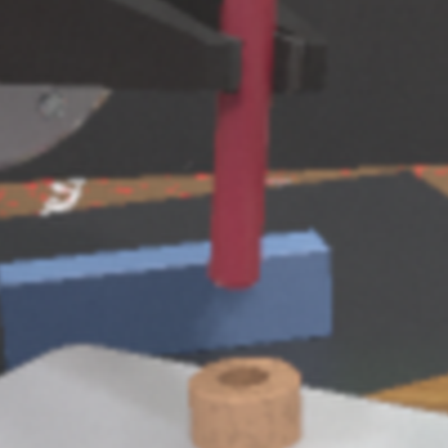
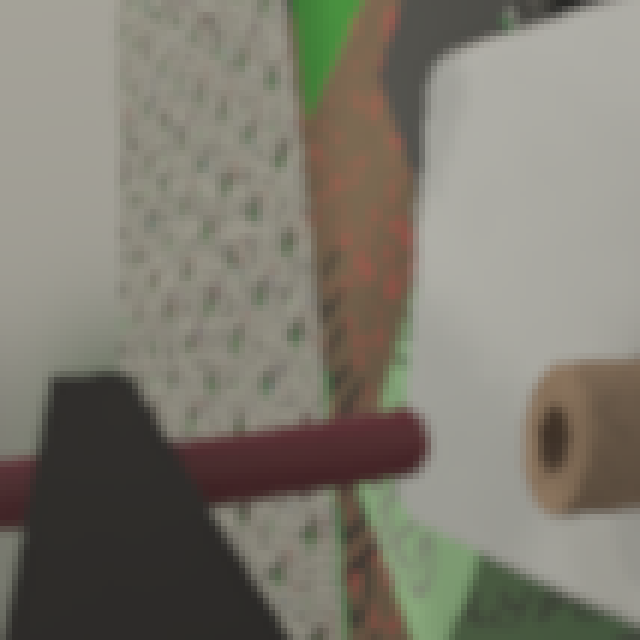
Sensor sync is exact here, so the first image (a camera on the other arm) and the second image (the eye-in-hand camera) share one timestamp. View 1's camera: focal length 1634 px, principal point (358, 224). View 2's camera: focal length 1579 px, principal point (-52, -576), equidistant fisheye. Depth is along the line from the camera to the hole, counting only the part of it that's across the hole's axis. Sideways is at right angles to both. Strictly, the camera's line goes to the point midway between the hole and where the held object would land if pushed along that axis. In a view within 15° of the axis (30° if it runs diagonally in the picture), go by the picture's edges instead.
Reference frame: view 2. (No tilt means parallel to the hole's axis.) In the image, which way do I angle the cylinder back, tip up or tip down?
Tip down
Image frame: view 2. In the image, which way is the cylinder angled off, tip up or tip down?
Tip up
